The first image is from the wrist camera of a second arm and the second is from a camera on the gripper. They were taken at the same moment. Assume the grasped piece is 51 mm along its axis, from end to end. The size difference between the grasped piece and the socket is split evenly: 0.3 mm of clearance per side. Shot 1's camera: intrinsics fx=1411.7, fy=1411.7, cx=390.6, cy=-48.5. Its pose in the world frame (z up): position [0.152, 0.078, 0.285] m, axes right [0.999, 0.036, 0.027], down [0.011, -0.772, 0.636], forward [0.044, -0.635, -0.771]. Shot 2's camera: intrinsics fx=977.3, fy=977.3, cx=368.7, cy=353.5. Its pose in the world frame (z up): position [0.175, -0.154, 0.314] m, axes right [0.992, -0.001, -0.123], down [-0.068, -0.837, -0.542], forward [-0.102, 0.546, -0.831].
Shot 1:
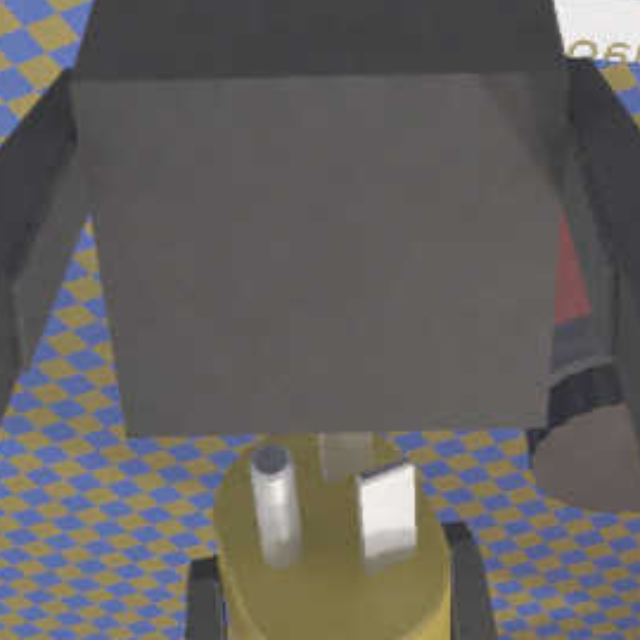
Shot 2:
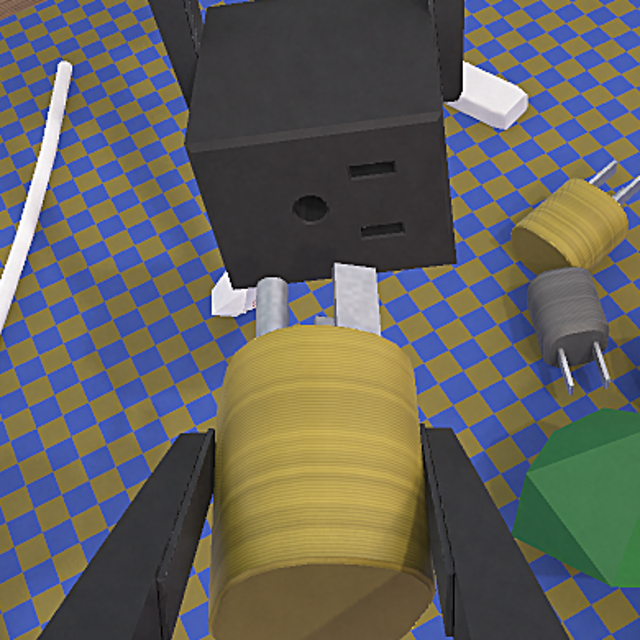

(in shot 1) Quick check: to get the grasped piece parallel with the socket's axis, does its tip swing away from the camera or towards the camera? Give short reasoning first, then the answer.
Tip at [320, 440]
30 mm back along its center line: [333, 582]
If it were straight, that would be at [329, 606]
The difference has a component of 22.9 px away from the camera
At about 7.29 px/mm, that's 22.9 / 7.29 = 3.1 mm
Its tail end leans asin(3.1 / 30) = 6° that way, so its tip points towards the camera
Final answer: away

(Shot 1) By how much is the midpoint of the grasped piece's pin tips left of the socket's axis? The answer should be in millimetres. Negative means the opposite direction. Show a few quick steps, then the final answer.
Tip at [320, 440], socket at [367, 323]
Gap along the axis ≈ 18.3 mm
Pushed straight in, it lands at [313, 322]
Its miss has a component of 54.0 px left
Scale that way ≈ 9.52 px/mm
Offset = 54.0 / 9.52 = 5.7 mm
Final answer: 5.7

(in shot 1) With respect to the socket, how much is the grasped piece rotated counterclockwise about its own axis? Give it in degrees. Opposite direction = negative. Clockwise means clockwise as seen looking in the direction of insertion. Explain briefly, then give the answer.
Across its tip, its midline runs from [250, 467] to [387, 413]
Matched to the socket, that would run from [246, 442] to [393, 437]
So it's rolled about 22° clockwise
Final answer: -22

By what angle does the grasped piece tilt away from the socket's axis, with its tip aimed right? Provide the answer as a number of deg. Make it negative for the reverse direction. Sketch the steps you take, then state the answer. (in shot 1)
Tip at [320, 440]
30 mm back along its center line: [333, 582]
If it were straight, that would be at [329, 606]
The difference has a component of 4.7 px right
At about 8.09 px/mm, that's 4.7 / 8.09 = 0.6 mm
Its tail end leans asin(0.6 / 30) = 1° that way, so its tip points left
Final answer: -1

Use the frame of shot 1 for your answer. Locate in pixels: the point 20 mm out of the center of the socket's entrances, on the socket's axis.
[371, 451]

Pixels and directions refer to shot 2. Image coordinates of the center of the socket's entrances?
[346, 205]

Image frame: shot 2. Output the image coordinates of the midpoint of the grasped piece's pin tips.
[310, 289]

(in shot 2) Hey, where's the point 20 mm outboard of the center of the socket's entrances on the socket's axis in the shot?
[347, 291]

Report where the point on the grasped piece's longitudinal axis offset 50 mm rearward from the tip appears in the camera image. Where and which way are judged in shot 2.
[319, 606]

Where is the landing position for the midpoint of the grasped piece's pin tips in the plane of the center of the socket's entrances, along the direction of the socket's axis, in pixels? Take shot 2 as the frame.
[312, 211]

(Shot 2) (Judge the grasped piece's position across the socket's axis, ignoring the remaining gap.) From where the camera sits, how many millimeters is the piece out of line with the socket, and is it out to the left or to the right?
5.6 mm, to the left

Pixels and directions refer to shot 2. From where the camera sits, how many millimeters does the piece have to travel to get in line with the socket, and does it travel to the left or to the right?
5.6 mm, to the right

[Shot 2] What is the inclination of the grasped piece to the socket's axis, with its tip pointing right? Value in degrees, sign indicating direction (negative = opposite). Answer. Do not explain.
-2

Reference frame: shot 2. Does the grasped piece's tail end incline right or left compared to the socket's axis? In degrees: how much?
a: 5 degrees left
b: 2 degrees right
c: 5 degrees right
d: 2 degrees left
b
